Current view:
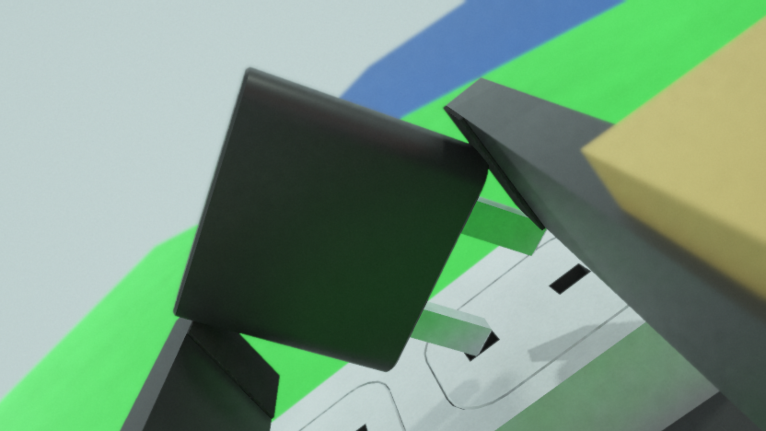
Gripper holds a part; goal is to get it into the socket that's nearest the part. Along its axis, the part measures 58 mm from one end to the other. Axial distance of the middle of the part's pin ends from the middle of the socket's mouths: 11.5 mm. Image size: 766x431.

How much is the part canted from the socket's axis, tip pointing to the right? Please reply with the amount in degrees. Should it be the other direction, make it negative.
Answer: 31
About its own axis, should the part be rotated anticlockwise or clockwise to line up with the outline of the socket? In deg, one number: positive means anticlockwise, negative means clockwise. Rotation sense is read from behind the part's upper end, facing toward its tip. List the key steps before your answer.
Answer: Across its tip, its midline runs from (475, 350) to (546, 221)
Matched to the socket, that would run from (478, 355) to (542, 218)
So it's rolled about 6° clockwise
Answer: 6
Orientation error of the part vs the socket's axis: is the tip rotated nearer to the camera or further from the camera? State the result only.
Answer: further
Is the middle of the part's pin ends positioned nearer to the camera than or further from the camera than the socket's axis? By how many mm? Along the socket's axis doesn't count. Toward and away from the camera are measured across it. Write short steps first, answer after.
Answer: Tip at (509, 289), socket at (524, 312)
Gap along the axis ≈ 11.5 mm
Pushed straight in, it lands at (543, 331)
Its miss has a component of 26.6 px nearer to the camera
Scale that way ≈ 2.89 px/mm
Offset = 26.6 / 2.89 = 9.2 mm
Answer: 9.2 mm nearer
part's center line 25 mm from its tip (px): (385, 251)
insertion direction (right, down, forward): [0.65, 0.72, 0.27]
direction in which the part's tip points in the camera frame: [0.94, 0.28, 0.18]
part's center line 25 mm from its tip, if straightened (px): (429, 187)
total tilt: 31 degrees
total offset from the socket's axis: 9.2 mm
